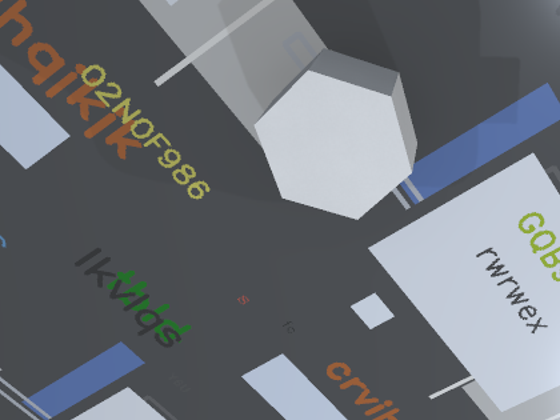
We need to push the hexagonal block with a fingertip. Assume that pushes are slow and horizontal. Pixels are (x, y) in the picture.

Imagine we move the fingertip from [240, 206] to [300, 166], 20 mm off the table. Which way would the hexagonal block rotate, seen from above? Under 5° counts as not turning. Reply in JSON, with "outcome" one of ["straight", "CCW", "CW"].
{"outcome": "straight"}
